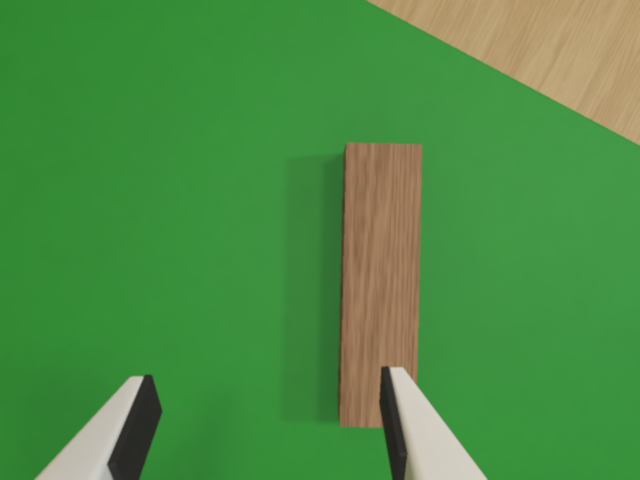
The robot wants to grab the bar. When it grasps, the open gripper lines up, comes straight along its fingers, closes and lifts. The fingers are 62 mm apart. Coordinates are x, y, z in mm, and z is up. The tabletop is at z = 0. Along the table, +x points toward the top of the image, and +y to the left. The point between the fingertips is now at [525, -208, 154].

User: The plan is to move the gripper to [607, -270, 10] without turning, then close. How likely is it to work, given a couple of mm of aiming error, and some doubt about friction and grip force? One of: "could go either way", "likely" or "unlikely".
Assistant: could go either way

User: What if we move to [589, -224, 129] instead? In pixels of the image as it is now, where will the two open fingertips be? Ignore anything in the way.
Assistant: [234, 177] and [416, 172]

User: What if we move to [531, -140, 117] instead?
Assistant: [7, 340] and [179, 334]
